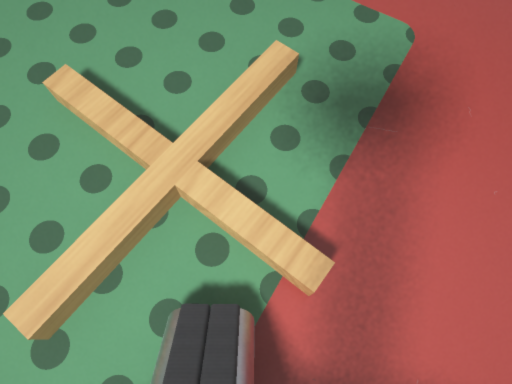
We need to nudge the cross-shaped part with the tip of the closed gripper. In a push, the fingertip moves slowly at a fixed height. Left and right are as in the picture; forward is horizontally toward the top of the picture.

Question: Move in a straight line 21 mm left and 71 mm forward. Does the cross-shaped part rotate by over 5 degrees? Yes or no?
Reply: No
